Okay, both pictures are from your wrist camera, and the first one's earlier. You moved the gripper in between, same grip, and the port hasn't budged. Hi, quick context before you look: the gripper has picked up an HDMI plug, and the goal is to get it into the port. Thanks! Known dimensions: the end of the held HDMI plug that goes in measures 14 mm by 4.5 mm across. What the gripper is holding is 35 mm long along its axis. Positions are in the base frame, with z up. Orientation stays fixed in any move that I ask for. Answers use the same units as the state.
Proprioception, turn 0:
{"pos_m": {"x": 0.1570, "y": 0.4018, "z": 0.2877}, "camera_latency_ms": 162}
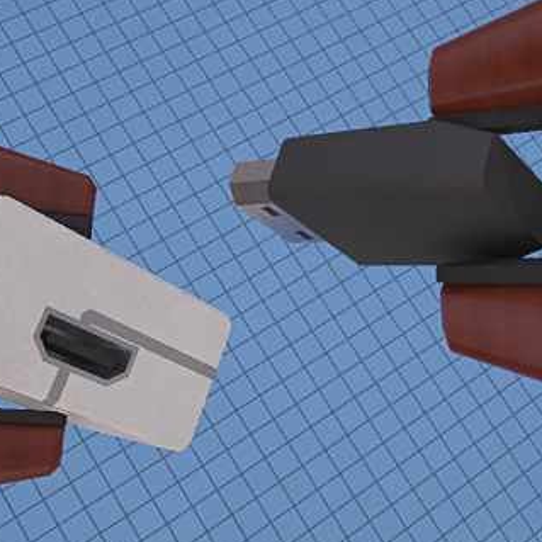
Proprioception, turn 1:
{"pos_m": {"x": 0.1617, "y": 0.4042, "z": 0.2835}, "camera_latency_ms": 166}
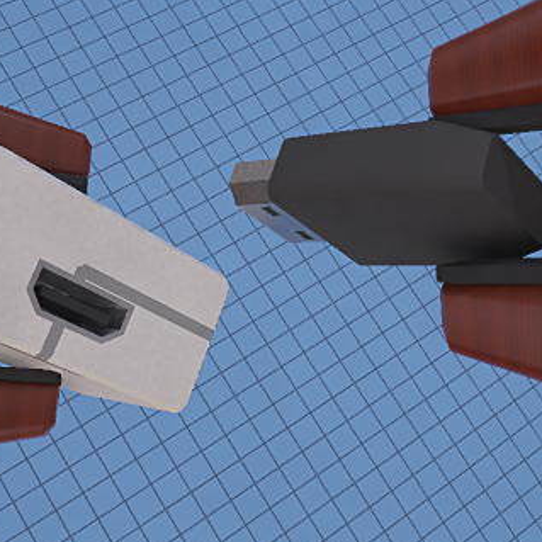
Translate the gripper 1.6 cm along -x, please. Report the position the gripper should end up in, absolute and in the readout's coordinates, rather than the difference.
{"x": 0.1457, "y": 0.4042, "z": 0.2835}
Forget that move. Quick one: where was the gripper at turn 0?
{"x": 0.1570, "y": 0.4018, "z": 0.2877}
